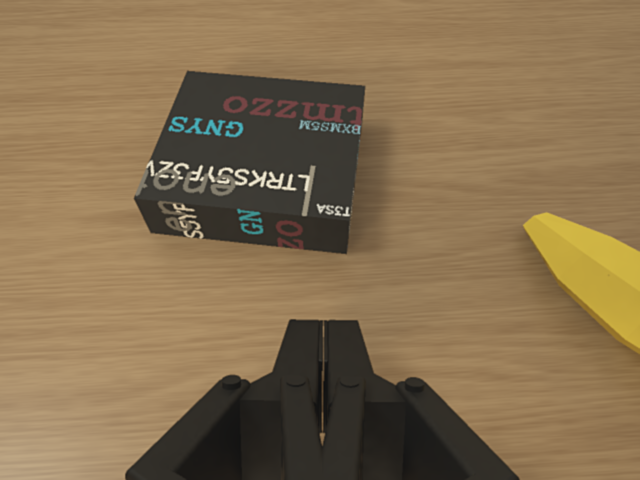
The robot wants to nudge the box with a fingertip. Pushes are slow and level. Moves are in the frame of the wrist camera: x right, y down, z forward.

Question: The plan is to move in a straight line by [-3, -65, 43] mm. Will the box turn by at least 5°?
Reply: Yes

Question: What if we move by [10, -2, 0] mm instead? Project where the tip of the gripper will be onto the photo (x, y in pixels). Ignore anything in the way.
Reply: [354, 346]

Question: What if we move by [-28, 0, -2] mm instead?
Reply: [234, 352]

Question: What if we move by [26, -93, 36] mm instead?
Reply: [389, 95]
